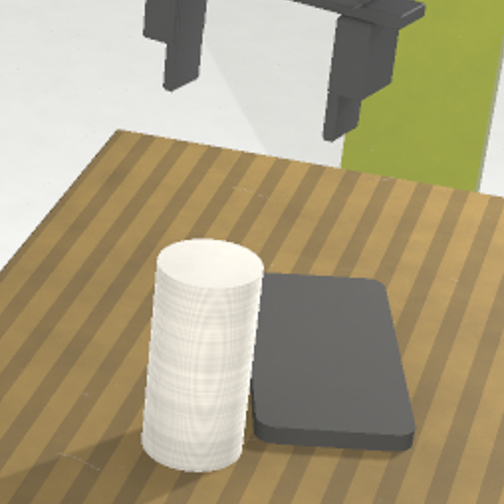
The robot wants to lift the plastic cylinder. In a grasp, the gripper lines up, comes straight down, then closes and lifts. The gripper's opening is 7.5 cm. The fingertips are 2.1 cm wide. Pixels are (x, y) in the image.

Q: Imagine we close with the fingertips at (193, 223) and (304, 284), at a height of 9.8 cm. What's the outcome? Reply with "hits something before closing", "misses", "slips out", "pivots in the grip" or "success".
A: slips out
